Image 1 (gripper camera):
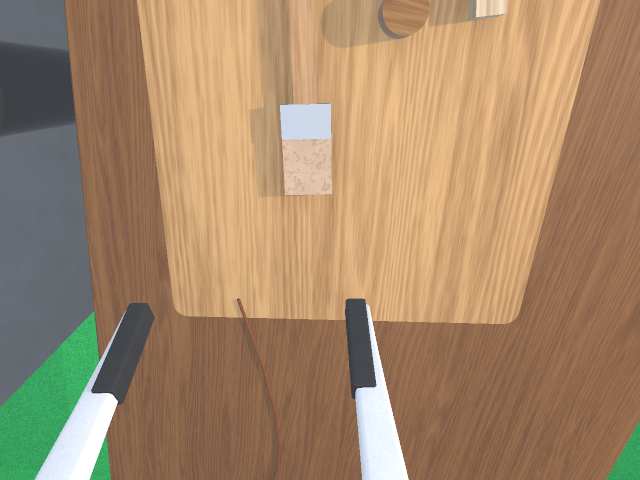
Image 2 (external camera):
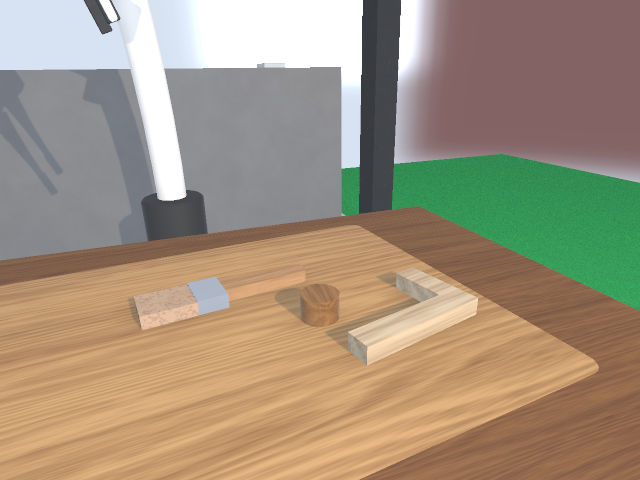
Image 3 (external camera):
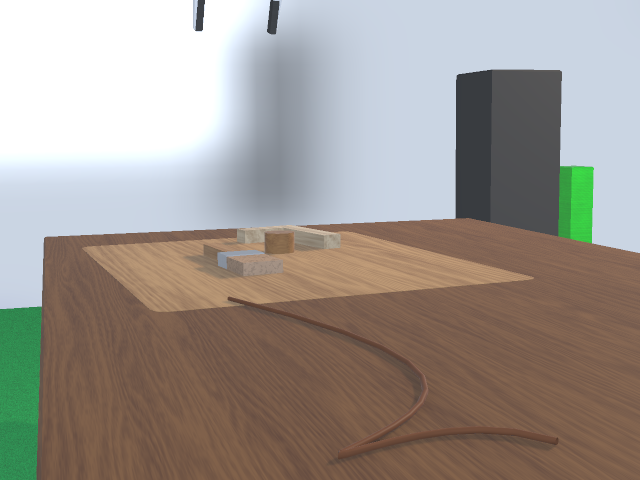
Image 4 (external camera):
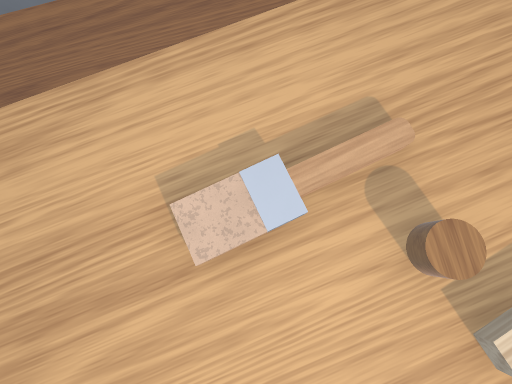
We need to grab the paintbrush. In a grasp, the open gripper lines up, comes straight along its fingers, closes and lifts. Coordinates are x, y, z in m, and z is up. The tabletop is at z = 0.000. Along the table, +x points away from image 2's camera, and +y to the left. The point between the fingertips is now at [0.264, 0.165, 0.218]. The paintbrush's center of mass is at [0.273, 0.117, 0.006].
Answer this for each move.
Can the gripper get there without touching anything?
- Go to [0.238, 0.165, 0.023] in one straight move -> Yes
